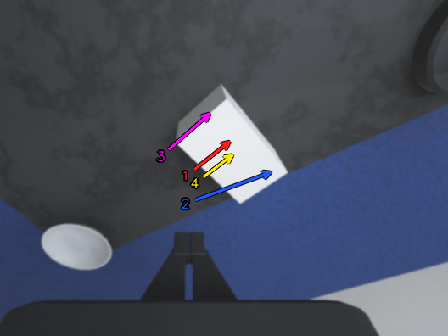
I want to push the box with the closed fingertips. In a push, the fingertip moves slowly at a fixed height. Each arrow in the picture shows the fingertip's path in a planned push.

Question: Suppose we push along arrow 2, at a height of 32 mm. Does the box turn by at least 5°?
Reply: Yes.
